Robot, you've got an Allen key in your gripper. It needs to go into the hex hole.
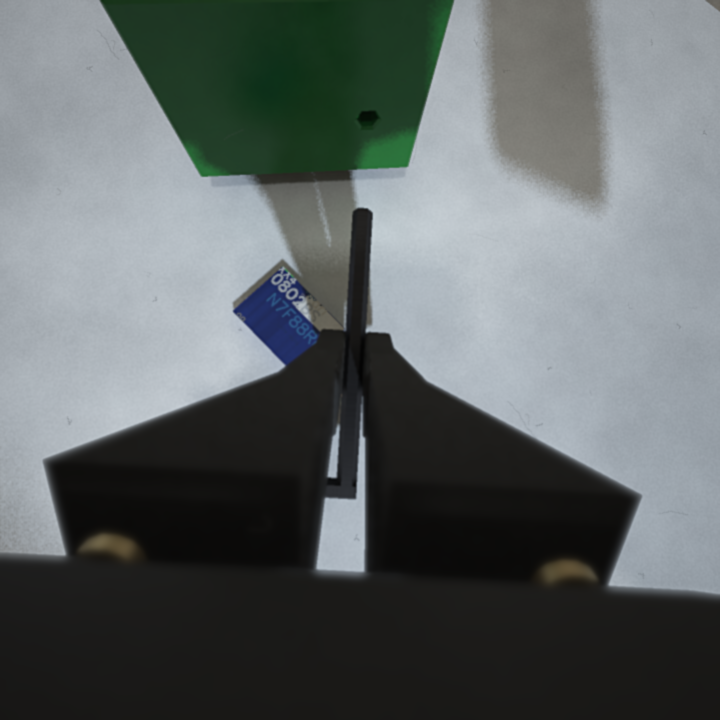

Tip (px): [362, 210]
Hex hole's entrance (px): [367, 120]
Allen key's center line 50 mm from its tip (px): [352, 376]
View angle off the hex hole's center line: 49°
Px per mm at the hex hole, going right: 3.4
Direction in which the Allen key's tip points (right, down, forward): [0.06, -1.00, 0.01]
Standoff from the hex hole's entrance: 0.025 m
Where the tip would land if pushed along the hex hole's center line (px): [355, 137]
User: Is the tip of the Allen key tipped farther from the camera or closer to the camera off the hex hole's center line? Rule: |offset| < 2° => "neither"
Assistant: Closer
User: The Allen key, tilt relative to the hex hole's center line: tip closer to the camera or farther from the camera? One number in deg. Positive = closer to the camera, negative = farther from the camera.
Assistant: 7
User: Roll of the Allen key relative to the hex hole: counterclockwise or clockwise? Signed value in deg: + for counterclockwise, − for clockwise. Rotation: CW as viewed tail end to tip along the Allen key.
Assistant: 2
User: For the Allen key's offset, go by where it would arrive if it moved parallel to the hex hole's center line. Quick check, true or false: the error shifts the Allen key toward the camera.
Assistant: False
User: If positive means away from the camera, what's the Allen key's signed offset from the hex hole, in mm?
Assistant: +6 mm
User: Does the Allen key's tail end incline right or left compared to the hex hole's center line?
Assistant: Left
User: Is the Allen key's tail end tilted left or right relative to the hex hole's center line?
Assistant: Left
